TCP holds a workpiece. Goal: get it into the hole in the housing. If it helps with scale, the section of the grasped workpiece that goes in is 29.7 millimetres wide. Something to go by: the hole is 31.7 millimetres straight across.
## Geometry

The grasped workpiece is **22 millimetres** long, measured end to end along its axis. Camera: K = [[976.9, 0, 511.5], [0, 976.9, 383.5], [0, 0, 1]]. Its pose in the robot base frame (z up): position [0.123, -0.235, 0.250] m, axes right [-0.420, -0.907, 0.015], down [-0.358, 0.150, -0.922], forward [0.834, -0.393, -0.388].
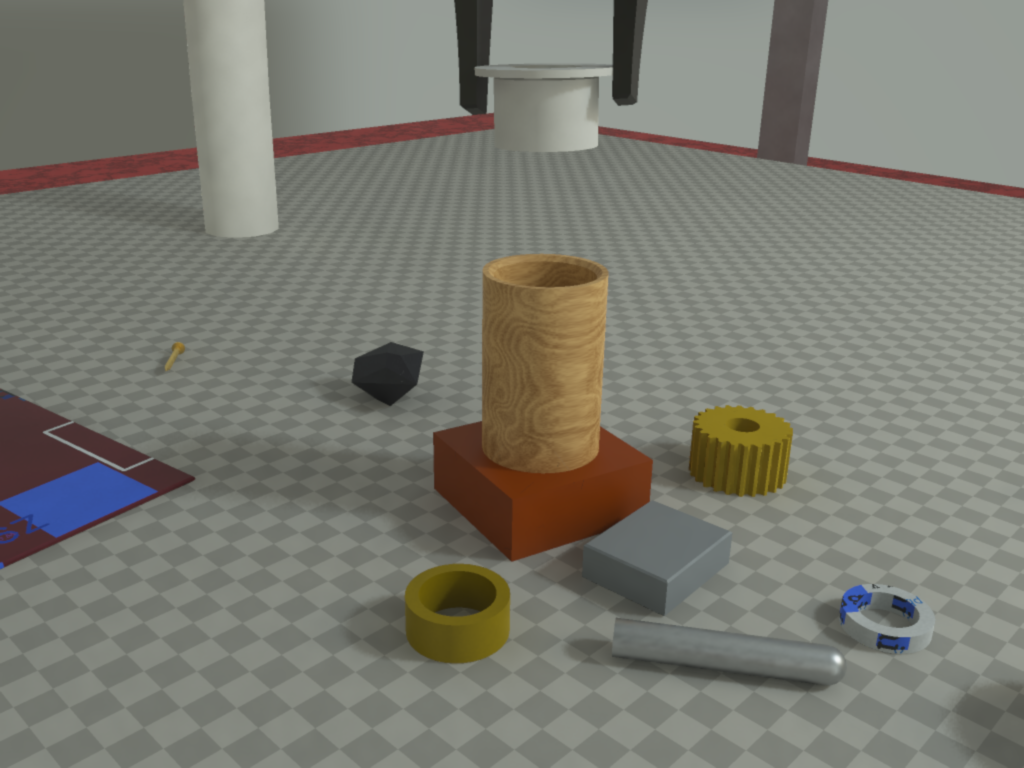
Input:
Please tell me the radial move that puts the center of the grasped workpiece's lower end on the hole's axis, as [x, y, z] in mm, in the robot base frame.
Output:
[2.2, -2.1, 0.0]
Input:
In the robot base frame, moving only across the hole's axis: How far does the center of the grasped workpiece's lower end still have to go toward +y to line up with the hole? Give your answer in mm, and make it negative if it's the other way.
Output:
-2.1
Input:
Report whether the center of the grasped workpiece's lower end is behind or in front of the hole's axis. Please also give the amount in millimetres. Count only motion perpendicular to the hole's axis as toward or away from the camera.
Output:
2.9 mm in front
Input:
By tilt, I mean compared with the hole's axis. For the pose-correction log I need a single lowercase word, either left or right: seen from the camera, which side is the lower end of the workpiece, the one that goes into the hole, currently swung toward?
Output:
right
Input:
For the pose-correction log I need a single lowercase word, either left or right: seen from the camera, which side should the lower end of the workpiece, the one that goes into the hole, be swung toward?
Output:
left
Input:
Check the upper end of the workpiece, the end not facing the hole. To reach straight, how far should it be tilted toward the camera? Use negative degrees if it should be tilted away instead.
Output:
2°
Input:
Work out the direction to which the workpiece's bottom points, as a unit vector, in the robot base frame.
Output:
[-0.05, -0.01, -1.00]
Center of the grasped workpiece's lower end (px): x=546, y=145
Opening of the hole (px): x=545, y=270
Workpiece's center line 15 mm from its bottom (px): x=546, y=91
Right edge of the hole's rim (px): x=597, y=271
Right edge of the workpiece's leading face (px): x=597, y=144
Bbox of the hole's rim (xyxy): [494, 256, 597, 285]
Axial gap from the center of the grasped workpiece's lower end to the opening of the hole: 38.1 mm
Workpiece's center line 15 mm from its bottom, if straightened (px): x=547, y=91
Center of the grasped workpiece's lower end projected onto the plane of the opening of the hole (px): x=542, y=273
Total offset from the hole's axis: 3.0 mm
